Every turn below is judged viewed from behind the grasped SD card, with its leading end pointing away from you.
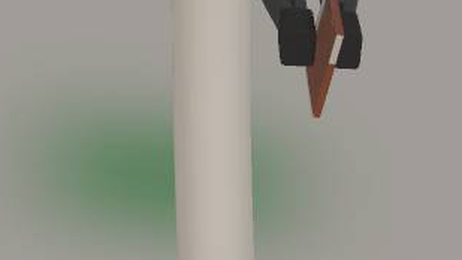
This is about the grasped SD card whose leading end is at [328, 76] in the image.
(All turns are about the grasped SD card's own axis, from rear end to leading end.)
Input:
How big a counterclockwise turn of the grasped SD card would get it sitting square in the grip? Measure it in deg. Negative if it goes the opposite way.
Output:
-10
